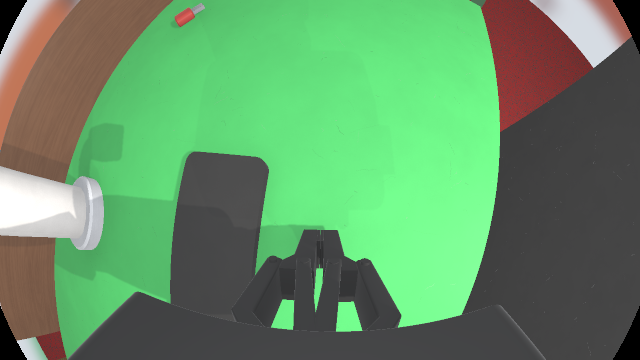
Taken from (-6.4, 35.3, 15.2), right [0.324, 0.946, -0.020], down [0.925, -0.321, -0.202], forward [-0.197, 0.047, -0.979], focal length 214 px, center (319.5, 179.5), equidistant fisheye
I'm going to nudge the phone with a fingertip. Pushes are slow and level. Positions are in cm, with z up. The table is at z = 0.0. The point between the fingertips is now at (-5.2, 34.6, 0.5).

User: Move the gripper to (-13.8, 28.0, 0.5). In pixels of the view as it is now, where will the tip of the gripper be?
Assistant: (207, 160)

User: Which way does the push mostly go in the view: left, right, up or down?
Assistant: left

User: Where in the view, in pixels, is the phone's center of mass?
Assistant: (210, 251)

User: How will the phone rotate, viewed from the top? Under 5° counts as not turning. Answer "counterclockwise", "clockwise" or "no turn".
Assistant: counterclockwise

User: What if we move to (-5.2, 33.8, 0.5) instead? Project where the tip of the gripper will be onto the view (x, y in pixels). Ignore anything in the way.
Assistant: (308, 247)

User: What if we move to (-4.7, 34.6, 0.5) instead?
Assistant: (323, 250)

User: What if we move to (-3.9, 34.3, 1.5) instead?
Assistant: (322, 265)
